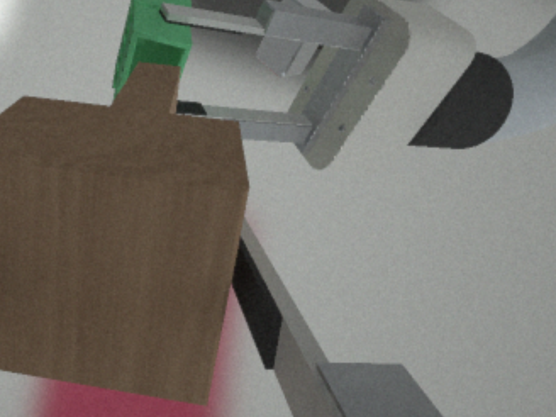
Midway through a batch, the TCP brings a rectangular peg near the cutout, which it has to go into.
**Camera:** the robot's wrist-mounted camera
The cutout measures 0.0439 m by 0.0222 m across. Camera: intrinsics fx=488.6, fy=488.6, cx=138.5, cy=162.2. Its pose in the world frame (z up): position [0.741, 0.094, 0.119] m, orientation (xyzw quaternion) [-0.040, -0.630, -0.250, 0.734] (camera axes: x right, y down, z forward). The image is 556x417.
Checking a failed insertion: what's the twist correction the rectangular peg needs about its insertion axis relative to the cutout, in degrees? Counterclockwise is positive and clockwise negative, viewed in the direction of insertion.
-11°
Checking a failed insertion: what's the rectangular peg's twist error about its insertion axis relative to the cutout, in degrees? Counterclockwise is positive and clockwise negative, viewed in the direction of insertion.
11°
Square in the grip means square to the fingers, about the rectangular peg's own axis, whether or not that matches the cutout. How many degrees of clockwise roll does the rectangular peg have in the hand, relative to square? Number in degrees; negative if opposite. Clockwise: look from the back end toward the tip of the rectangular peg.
1
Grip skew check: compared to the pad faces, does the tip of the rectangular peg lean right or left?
right
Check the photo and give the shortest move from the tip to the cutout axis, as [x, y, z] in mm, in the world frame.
[-0.8, 2.6, -2.6]
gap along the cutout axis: 25.7 mm
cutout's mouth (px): [149, 83]
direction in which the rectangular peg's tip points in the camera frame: [0.13, -0.39, 0.91]
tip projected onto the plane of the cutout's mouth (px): [155, 80]
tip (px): [155, 108]
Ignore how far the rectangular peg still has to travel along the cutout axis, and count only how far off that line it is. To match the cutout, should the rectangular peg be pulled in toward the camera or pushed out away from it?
Pushed out
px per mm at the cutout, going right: 2.0
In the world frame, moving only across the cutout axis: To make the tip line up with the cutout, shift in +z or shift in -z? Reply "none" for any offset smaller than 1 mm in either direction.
-z
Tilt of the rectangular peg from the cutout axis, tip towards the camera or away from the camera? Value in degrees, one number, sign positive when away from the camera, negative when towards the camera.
15
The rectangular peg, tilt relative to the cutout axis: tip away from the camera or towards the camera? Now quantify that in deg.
away, 15°
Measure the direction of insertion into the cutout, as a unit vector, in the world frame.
[-0.96, -0.27, 0.03]
